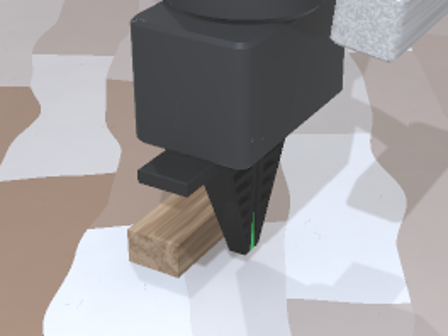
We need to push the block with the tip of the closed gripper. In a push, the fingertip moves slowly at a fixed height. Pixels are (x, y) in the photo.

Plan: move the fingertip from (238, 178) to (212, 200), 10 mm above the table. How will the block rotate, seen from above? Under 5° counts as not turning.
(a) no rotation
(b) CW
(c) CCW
a
